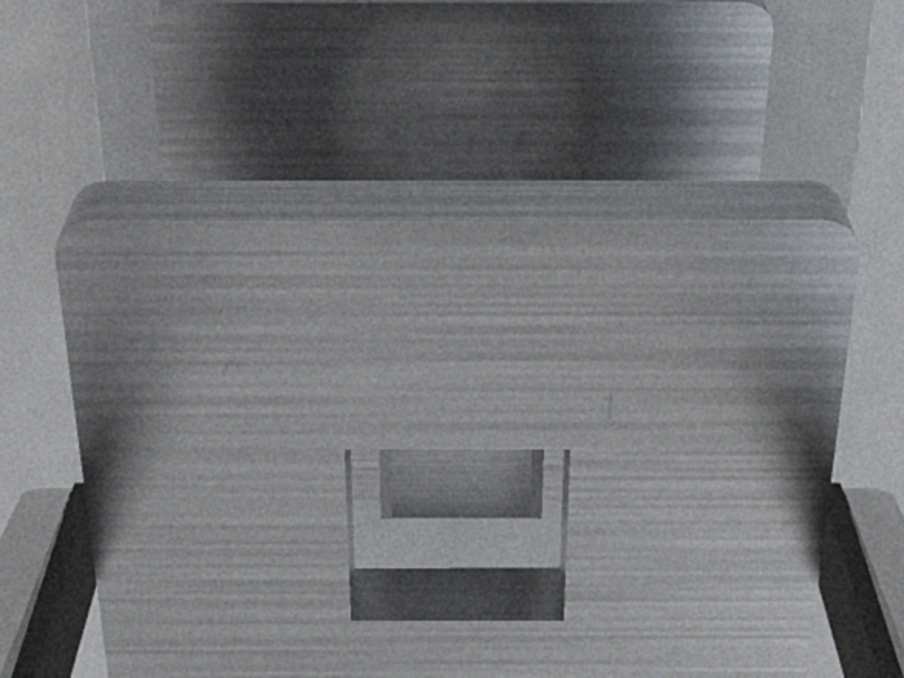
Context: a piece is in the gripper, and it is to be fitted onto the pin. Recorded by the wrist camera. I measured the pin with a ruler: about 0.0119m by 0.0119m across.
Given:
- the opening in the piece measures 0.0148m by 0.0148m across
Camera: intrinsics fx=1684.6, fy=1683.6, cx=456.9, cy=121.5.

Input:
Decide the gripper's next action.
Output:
It's lined up and straight, so slide it straight on.
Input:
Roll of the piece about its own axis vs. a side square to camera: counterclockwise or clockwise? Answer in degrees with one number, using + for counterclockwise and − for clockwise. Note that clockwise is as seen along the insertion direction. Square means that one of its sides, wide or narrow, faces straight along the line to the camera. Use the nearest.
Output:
0
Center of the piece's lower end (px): (457, 486)
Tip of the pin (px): (461, 462)
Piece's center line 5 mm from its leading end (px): (457, 534)
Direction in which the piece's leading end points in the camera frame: [0.00, -0.45, 0.89]
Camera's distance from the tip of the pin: 12.3 cm
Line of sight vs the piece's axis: 39°
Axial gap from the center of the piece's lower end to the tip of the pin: 2 mm
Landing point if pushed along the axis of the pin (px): (457, 464)
